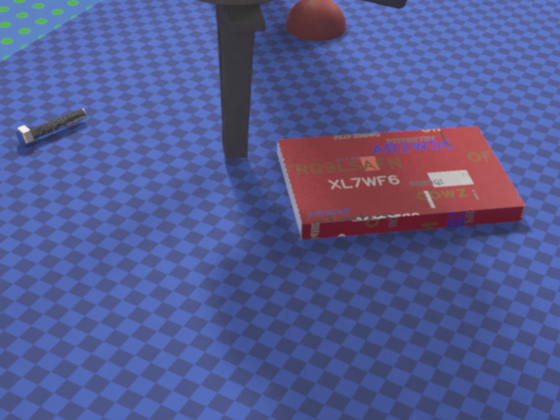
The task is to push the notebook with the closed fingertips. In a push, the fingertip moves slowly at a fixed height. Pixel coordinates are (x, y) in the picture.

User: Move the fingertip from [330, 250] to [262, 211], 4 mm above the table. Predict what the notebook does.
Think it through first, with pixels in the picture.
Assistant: In the picture, it goes mostly left.
The center of mass is at [395, 178].
The push's line passes below the center of mass.
Pushing left, below the center of mass, turns it clockwise.
Answer: It slides, and turns clockwise by about 20° (seen from above).
